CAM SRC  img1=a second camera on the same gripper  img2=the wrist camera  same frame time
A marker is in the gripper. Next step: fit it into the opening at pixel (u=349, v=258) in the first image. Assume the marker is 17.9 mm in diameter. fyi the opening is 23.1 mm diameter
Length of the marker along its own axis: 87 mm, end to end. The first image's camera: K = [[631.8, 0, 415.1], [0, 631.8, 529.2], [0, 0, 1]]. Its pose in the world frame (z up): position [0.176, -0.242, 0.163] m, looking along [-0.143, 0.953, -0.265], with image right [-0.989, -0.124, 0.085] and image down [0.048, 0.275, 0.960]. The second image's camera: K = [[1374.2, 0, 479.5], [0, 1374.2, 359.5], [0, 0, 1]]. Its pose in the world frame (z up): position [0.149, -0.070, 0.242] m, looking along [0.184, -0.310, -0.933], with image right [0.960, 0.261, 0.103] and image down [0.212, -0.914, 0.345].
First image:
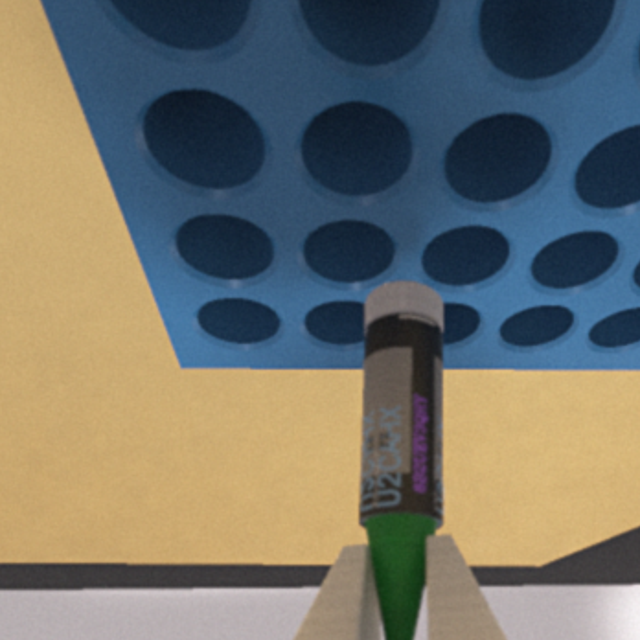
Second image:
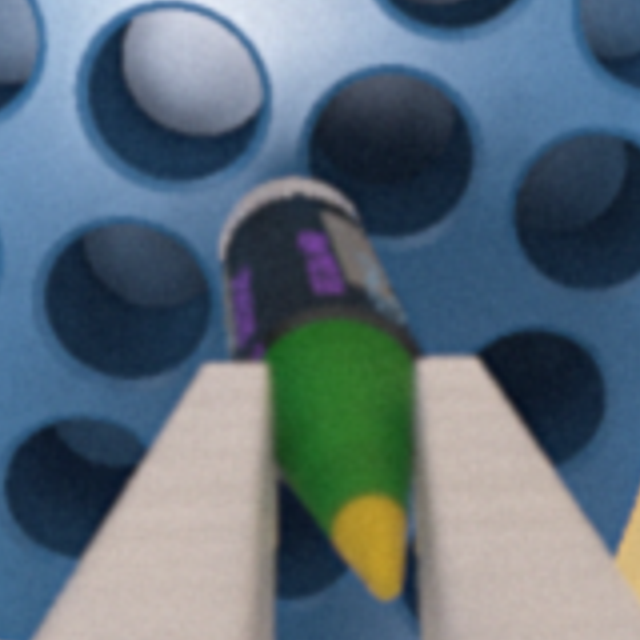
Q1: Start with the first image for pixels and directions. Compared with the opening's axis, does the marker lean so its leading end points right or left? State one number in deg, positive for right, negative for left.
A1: 5

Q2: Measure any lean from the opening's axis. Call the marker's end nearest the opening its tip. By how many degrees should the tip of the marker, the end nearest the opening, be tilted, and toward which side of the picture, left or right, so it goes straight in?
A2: 5° to the left

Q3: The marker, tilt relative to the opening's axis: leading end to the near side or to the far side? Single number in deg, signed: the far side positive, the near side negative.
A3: -1

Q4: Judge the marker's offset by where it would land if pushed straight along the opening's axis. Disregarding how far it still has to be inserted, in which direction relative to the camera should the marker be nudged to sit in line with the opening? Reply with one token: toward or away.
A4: away

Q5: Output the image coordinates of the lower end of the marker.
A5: (404, 302)

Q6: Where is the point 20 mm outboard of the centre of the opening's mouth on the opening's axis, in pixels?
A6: (354, 327)

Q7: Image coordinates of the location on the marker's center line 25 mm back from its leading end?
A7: (402, 401)

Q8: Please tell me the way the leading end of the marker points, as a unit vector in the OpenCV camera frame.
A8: [0.01, -0.97, 0.25]

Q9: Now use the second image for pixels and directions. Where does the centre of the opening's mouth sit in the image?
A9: (391, 159)

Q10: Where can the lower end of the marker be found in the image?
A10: (292, 247)

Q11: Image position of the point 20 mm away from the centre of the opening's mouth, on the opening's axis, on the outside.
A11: (398, 193)

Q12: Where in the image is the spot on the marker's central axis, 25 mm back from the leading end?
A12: (309, 307)

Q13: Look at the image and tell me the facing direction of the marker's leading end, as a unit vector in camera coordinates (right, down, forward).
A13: [-0.20, -0.34, 0.92]

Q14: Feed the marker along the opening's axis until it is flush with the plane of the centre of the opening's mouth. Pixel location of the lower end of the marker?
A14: (296, 208)

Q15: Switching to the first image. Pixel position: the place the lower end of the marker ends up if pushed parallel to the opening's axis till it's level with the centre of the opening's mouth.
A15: (397, 230)
